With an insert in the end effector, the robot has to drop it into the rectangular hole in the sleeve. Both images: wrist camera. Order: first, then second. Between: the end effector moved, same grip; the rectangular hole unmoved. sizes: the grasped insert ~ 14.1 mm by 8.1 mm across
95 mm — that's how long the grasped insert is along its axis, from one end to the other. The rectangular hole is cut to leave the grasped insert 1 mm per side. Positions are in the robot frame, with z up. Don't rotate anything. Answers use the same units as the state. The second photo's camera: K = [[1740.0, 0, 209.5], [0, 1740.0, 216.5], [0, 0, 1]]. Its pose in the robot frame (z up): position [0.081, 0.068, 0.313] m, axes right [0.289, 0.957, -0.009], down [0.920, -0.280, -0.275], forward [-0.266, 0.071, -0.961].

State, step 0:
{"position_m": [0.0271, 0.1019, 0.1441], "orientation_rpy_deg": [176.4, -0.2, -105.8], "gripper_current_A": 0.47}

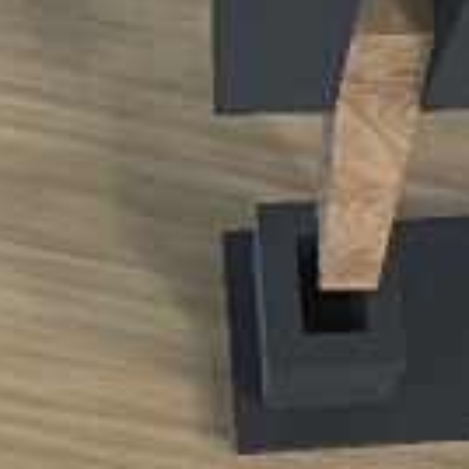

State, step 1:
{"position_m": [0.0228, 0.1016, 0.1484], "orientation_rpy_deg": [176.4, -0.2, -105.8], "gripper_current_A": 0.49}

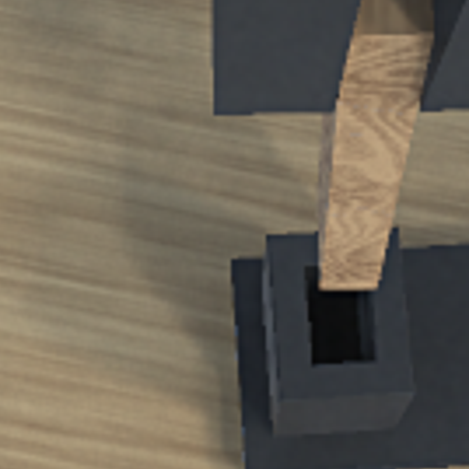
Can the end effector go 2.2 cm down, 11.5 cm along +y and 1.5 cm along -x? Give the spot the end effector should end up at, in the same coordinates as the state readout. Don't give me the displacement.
[0.0078, 0.2166, 0.1264]
